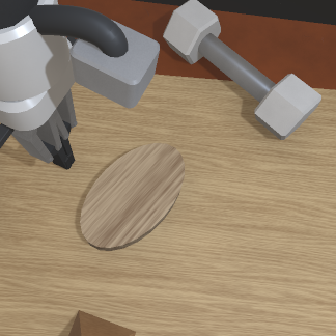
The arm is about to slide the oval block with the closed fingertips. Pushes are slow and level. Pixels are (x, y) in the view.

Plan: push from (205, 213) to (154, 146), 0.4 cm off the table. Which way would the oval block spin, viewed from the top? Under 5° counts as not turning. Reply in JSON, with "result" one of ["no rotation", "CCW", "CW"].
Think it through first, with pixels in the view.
In the view, it goes mostly up.
The center of mass is at (134, 195).
The push's line passes right of the center of mass.
Pushing up, right of the center of mass, turns it counterclockwise.
Answer: {"result": "CCW"}
